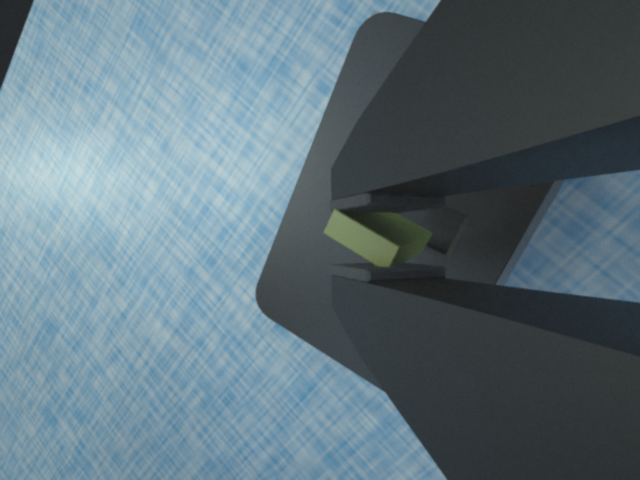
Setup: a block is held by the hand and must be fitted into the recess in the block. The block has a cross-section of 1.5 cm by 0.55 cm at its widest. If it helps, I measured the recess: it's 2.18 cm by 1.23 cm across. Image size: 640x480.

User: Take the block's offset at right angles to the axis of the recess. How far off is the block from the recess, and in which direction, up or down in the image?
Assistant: 0.7 mm down
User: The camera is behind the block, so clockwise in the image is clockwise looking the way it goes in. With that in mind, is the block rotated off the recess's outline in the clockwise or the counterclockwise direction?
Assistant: It's rotated off in the clockwise direction.
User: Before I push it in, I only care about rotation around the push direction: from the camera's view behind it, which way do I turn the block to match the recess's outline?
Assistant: Counterclockwise
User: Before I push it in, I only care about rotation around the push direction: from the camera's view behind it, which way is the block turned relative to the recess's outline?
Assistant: Clockwise
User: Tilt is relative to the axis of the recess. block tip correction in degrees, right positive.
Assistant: -5
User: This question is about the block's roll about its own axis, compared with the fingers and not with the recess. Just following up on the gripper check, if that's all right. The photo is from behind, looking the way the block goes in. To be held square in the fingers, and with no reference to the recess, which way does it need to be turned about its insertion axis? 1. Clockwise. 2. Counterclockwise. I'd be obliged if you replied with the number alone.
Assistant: 2
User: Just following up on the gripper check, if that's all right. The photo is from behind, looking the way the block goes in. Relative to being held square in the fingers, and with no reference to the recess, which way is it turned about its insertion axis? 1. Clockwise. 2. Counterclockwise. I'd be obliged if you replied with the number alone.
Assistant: 1
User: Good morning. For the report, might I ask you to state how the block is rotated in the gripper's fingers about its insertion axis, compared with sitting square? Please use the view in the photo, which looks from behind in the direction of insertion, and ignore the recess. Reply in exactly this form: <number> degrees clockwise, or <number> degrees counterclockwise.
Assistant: 30 degrees clockwise
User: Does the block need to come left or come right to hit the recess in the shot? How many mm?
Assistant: Right, 1.6 mm
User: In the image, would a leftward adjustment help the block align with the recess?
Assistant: No
